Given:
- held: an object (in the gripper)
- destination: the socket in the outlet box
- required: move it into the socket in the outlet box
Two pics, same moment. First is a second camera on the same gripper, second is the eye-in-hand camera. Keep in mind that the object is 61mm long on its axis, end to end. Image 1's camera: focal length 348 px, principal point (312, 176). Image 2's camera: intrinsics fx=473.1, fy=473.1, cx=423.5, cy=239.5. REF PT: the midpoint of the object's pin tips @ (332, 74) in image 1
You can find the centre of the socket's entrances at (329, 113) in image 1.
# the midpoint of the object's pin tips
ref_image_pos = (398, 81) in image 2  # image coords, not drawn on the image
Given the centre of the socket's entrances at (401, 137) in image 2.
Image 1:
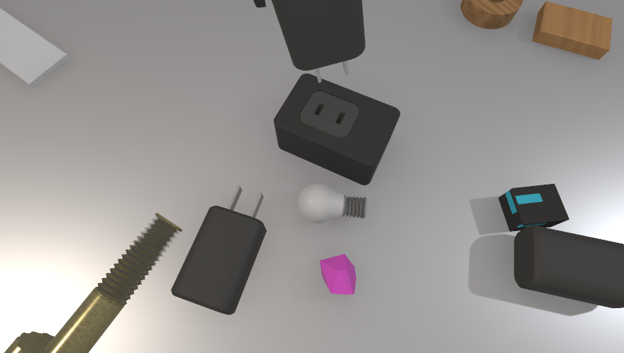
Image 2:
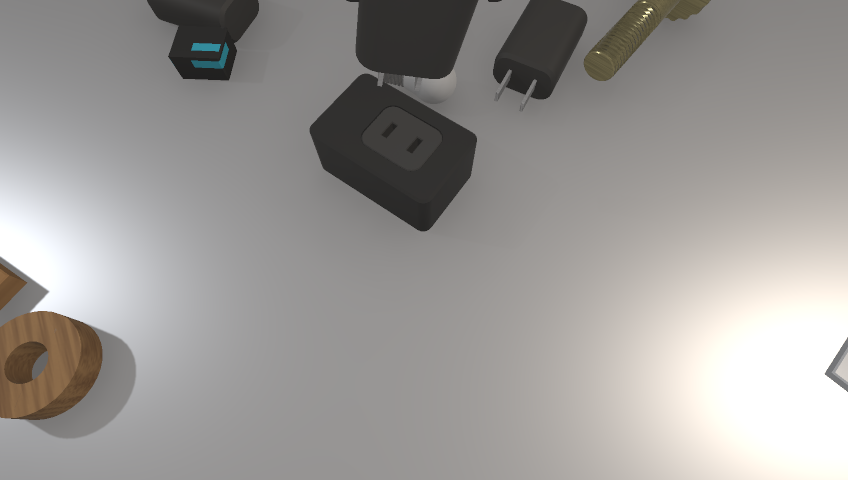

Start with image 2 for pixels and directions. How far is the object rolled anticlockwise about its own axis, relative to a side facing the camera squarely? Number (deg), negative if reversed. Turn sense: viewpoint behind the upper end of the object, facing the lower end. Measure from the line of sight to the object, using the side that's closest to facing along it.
9
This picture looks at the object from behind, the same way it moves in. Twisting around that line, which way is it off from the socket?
Counterclockwise.
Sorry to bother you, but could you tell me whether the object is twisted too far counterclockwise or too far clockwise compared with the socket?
Counterclockwise
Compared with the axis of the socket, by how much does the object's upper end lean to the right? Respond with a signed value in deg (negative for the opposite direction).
10
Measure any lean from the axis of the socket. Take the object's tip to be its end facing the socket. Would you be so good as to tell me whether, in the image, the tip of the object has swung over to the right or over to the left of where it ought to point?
It has swung 10° over to the left.
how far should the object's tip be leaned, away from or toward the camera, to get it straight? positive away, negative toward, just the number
-5°
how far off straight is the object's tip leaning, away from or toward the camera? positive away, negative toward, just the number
+5°
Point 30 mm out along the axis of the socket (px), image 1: (332, 77)
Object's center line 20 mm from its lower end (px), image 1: (325, 40)
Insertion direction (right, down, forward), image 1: [0.00, 0.39, 0.92]
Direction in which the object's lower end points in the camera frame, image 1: [0.19, 0.43, 0.88]
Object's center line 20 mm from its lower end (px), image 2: (407, 40)
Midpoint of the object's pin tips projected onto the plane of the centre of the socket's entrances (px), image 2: (402, 136)
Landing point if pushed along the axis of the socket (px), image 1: (329, 113)
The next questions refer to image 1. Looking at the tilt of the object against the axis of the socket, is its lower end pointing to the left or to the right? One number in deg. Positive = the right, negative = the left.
11
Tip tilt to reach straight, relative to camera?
2° away from the camera.
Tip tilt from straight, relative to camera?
2° toward the camera.
